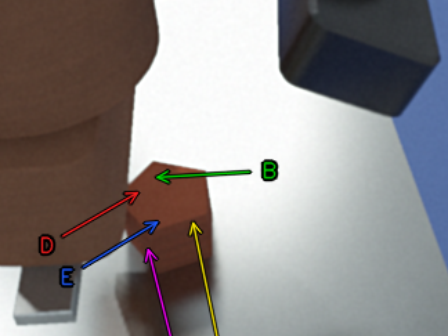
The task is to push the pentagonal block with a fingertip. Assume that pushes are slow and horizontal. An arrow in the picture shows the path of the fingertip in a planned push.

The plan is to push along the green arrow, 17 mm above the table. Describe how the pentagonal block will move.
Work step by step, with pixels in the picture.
The push goes from (249, 172) to (157, 177).
In the picture, it goes mostly left.
The center of mass is at (170, 215). Projected to the push's height, it's at (169, 208).
The push's line passes above the center of mass.
Pushing left, above the center of mass, turns it counterclockwise.
Answer: It slides, and turns counterclockwise by about 45° (seen from above).
